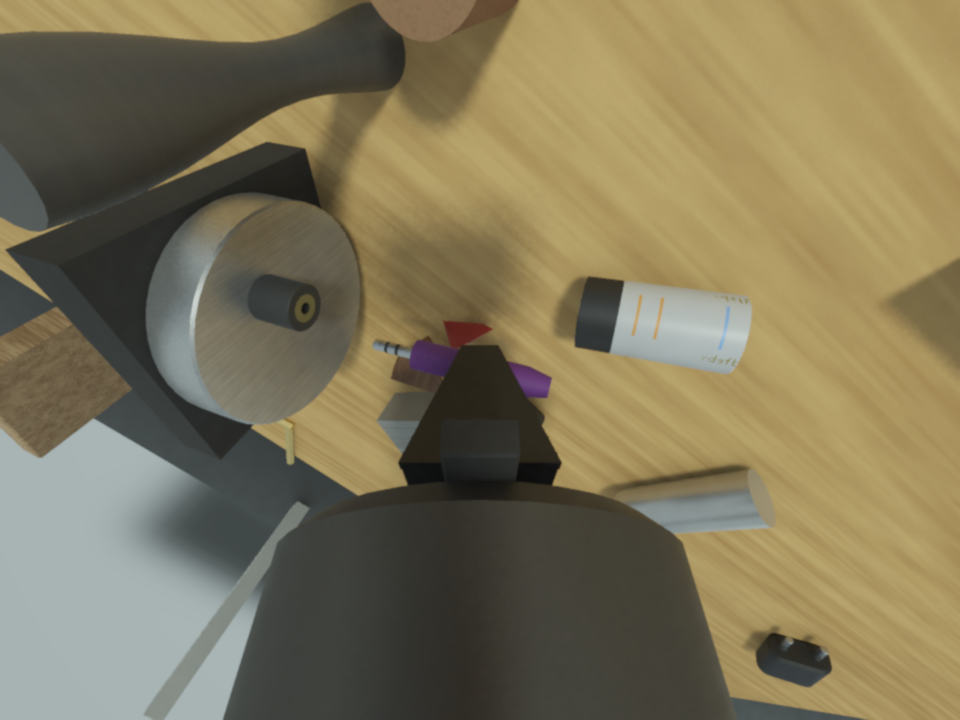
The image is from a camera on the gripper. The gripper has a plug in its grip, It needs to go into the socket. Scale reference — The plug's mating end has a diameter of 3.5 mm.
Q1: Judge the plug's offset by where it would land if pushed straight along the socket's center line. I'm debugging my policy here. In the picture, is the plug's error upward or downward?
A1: Downward
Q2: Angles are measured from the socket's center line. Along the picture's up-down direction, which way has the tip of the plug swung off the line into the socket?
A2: Downward
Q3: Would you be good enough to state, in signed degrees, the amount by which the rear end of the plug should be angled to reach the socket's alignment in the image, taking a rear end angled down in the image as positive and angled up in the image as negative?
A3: +2.0°
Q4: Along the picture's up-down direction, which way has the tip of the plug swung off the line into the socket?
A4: Downward
